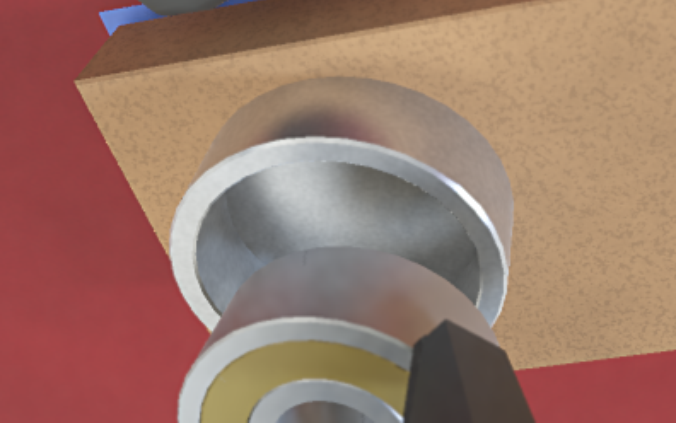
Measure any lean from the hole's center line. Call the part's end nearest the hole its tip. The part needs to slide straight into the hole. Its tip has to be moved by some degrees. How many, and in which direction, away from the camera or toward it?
5 degrees, toward the camera.

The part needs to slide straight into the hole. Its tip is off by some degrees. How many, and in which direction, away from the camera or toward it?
5 degrees, away from the camera.

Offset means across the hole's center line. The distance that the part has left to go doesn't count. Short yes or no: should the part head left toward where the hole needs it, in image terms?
Yes

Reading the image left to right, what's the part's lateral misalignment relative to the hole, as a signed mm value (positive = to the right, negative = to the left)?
+5.5 mm

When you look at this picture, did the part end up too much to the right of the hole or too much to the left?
right

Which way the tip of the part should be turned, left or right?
It should be turned to the left.

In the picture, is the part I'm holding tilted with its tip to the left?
No

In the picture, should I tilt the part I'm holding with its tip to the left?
Yes

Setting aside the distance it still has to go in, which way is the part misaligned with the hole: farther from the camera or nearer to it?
Farther
